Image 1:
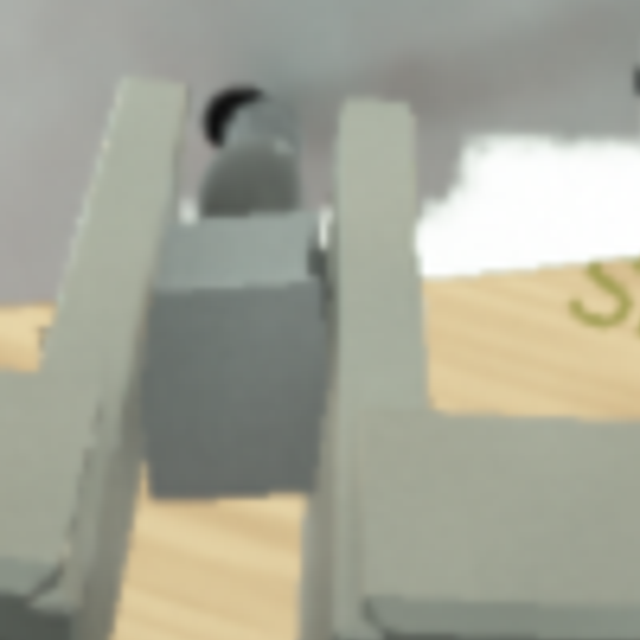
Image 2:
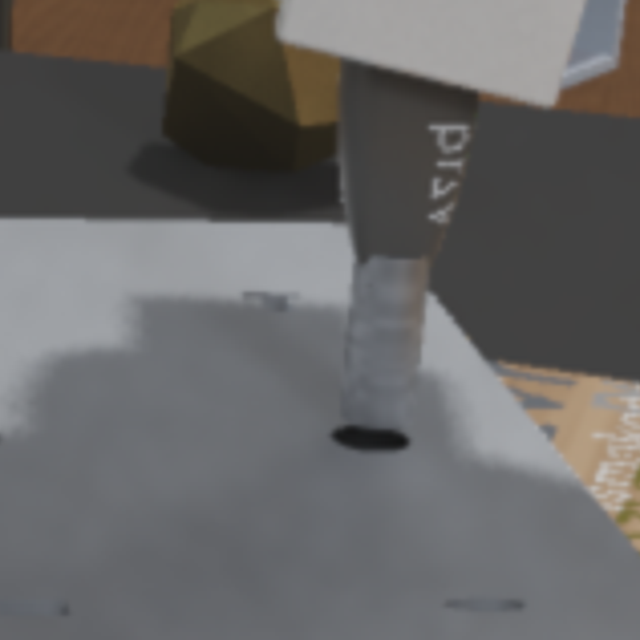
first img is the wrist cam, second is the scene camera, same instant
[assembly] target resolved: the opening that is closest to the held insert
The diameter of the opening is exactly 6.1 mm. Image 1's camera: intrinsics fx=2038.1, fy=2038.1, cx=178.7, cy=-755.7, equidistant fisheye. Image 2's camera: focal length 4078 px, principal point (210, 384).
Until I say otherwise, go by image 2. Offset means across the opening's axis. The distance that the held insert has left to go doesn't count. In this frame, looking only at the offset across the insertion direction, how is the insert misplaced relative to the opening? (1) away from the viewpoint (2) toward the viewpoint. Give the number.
1
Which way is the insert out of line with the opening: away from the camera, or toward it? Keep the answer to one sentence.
It is out of line away from the camera.
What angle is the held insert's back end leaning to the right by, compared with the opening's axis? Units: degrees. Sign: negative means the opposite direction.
0
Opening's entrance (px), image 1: (241, 123)
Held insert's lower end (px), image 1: (265, 134)
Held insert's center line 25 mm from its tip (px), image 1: (254, 224)
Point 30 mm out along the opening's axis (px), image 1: (225, 232)
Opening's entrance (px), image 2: (370, 438)
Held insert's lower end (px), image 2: (376, 417)
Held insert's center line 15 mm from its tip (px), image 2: (395, 230)
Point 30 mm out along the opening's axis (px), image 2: (408, 55)
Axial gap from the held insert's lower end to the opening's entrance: 1 mm
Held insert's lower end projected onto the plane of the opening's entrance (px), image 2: (375, 430)
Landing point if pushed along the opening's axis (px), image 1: (265, 131)
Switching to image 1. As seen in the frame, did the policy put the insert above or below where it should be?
Below
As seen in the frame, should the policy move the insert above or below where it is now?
Above
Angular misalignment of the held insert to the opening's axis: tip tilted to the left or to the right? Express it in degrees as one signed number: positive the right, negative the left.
0
